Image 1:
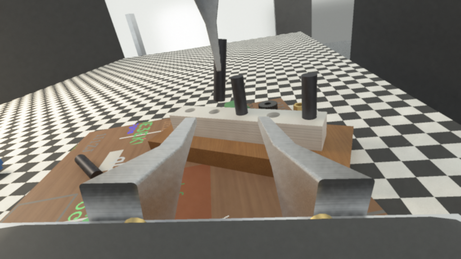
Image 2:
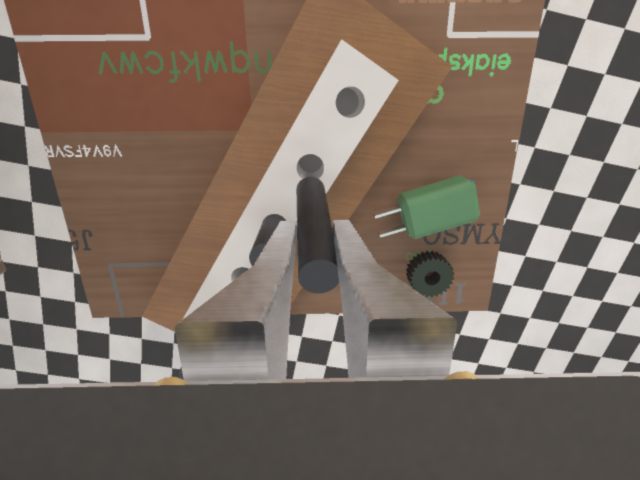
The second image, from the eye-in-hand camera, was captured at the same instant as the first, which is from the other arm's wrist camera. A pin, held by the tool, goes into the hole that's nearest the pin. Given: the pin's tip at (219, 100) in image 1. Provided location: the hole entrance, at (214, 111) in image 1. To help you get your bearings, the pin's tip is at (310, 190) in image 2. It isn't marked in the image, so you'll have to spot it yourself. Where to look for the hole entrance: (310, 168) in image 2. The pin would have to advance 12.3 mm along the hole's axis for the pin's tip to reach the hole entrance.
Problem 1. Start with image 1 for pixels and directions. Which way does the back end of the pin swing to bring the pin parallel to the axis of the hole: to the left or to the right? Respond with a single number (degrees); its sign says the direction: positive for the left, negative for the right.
11
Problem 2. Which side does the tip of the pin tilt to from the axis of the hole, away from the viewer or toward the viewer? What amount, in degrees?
2 degrees toward
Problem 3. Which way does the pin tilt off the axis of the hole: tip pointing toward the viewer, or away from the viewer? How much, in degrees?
2 degrees toward
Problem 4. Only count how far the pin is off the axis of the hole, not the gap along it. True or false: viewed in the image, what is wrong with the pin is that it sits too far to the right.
True
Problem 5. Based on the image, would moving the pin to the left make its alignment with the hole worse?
No
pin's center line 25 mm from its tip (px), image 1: (219, 77)
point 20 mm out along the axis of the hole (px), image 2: (310, 176)
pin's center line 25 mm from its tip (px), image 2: (313, 216)
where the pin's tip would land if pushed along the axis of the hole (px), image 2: (310, 184)
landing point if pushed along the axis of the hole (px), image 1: (221, 110)
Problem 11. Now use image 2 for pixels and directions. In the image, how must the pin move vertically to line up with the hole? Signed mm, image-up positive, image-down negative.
+8 mm
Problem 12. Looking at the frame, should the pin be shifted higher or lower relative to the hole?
Higher
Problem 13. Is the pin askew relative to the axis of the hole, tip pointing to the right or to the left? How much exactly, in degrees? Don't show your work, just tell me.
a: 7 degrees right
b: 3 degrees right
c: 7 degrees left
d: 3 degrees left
d
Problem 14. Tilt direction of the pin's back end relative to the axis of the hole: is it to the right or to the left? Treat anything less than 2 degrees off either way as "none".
right
